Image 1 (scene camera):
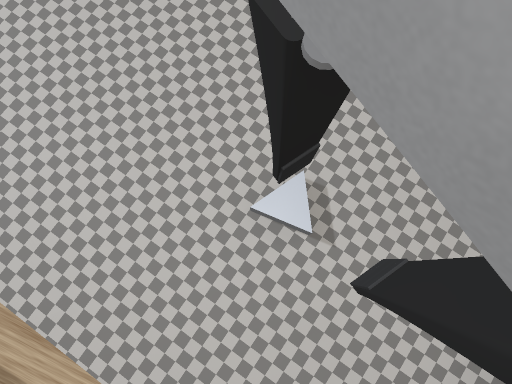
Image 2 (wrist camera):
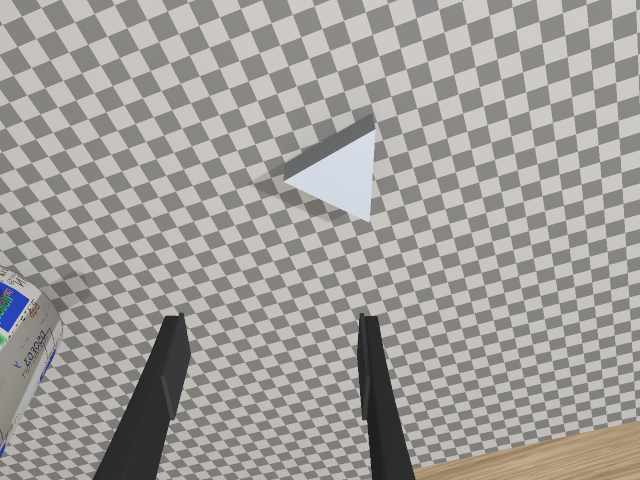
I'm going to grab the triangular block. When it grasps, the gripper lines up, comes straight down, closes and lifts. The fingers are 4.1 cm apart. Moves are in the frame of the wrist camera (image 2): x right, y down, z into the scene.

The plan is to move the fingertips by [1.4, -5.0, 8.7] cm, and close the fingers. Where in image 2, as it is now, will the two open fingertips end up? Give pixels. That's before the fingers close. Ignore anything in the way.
[275, 171] and [377, 172]

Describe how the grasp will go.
It's held firmly, and lifts cleanly.

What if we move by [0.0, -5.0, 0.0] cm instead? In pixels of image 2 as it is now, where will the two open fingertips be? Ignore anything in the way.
[187, 124] and [358, 125]

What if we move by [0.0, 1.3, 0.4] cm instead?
[191, 382] and [357, 383]

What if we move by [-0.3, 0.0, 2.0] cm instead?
[195, 321] and [343, 321]
